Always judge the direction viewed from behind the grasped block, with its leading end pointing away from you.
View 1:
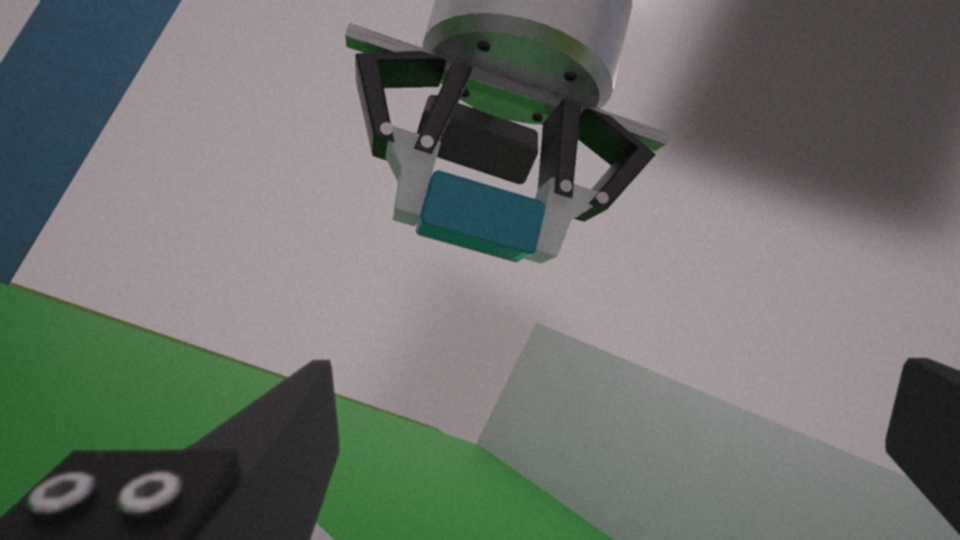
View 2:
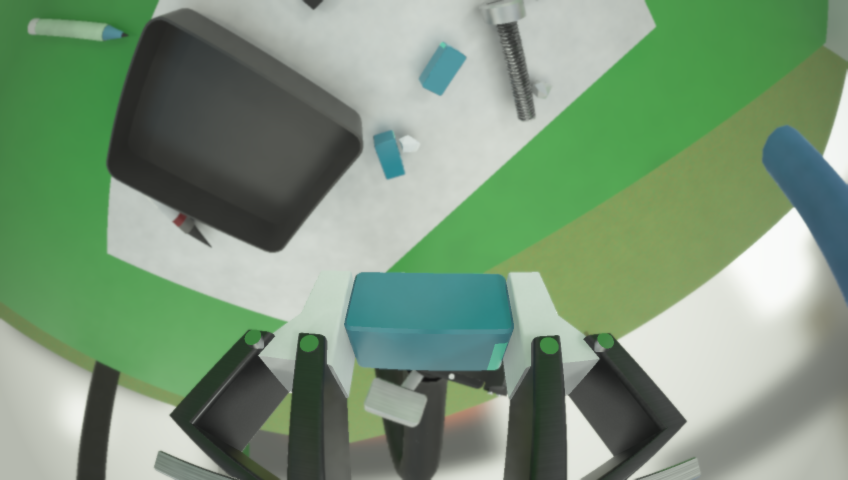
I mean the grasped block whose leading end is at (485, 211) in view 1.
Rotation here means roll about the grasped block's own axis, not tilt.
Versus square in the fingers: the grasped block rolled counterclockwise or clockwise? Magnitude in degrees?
Clockwise, 0.8 deg
